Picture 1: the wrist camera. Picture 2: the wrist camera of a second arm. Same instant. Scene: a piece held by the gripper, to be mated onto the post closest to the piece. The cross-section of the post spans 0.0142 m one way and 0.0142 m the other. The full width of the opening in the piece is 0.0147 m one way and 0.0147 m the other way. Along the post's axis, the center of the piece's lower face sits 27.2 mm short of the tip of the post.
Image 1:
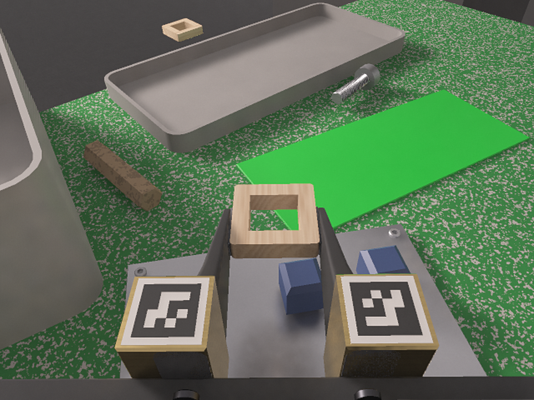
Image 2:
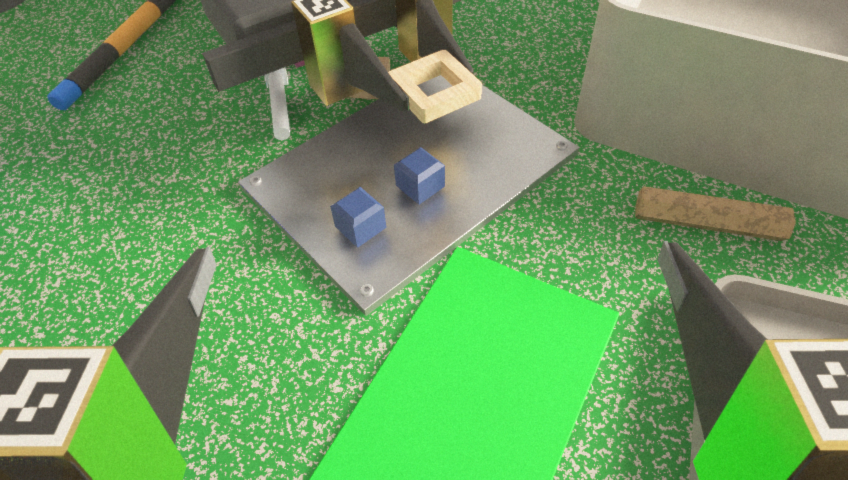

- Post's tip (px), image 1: (302, 272)
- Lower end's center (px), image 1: (274, 226)
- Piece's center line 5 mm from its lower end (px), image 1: (274, 215)
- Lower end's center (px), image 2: (434, 92)
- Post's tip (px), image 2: (419, 161)
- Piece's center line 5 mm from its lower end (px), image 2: (434, 81)
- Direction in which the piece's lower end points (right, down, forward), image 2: [0.03, 0.62, 0.79]
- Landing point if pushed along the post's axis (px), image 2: (435, 147)
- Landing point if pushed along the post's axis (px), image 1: (275, 279)
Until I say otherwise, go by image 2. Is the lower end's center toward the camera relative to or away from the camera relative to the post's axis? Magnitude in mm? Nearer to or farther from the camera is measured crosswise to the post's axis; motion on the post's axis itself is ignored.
7.4 mm away
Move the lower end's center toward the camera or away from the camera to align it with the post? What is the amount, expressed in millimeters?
7.4 mm toward
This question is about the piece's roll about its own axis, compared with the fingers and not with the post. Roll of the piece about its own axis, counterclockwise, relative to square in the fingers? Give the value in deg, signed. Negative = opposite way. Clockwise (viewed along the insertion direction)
0
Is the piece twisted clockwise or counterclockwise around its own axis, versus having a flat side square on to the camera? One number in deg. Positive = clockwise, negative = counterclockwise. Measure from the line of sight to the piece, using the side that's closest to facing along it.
-32
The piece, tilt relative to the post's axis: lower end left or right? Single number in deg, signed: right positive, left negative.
0
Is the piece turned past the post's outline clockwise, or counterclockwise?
clockwise
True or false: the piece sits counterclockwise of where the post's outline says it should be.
False.
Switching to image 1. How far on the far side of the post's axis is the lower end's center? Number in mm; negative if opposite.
-3.5
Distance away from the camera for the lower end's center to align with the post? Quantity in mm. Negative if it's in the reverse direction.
3.5
